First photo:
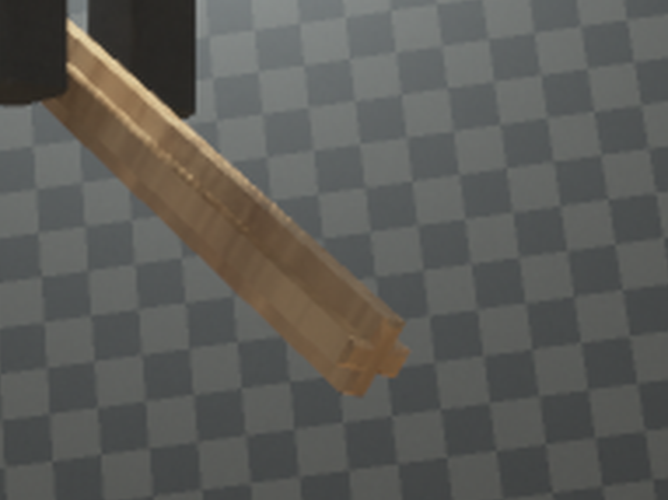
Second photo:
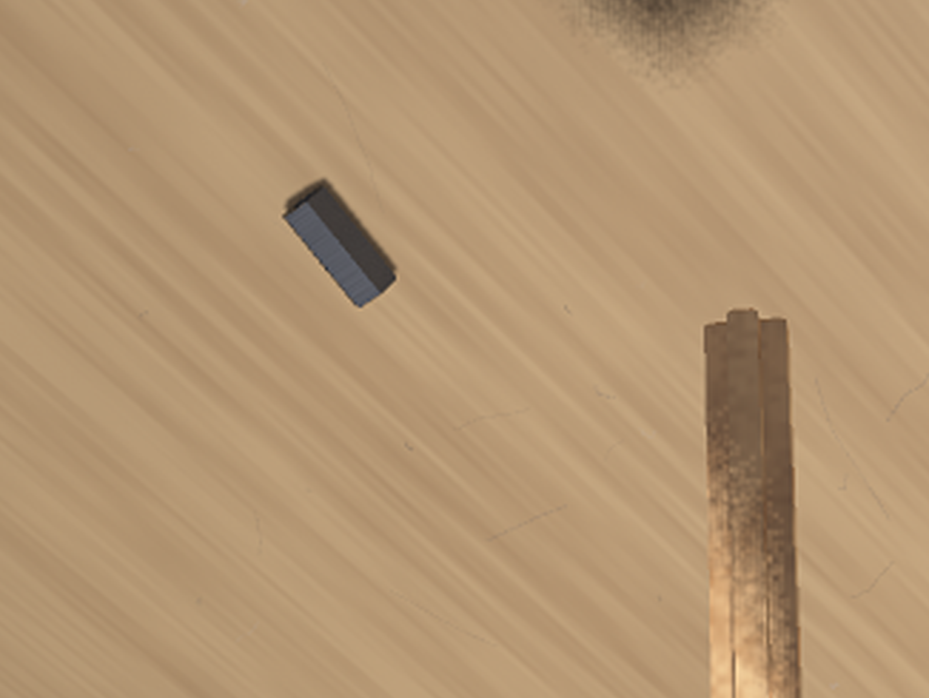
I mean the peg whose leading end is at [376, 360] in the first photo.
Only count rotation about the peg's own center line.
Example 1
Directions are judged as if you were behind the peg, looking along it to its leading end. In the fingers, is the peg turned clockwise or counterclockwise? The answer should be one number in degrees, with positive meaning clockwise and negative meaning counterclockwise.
-7
